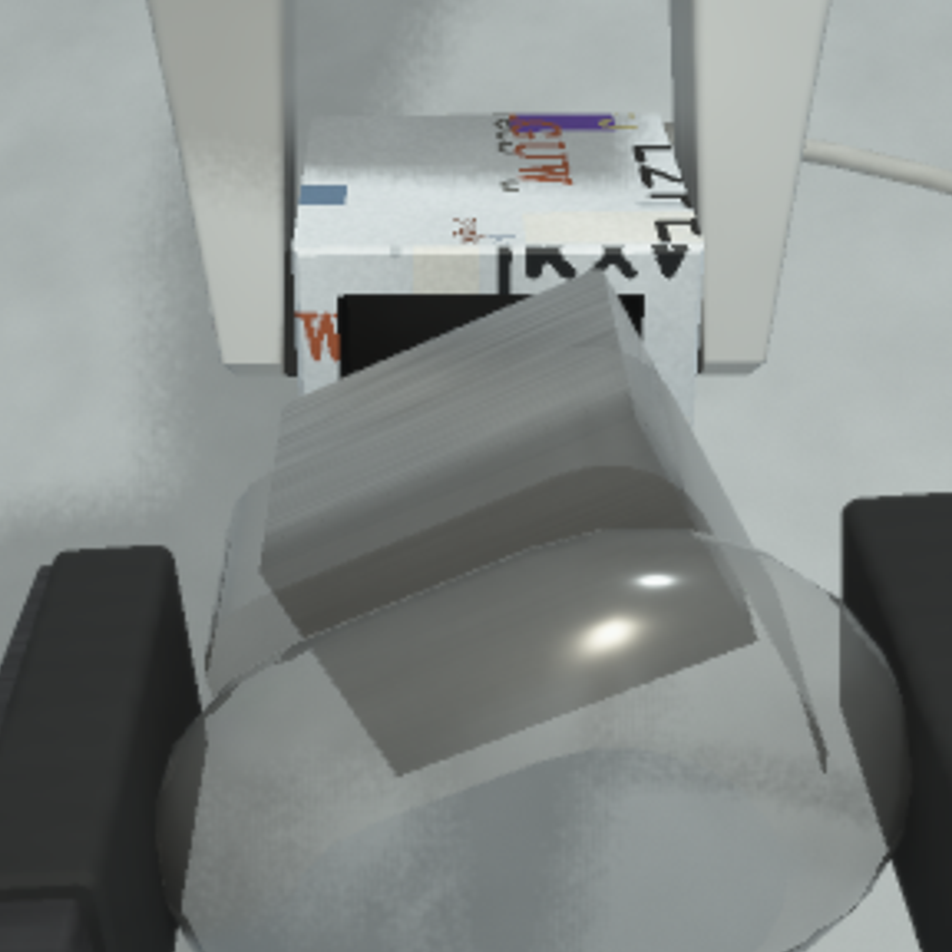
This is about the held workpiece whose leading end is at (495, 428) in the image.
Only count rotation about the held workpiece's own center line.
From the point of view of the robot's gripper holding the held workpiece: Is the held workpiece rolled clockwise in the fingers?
no

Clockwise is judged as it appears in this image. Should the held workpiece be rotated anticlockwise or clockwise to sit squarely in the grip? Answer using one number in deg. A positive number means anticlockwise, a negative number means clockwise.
-22

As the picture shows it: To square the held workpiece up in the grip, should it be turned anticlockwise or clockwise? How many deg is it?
clockwise, 22°

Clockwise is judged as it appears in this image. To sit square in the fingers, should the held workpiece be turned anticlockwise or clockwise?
clockwise
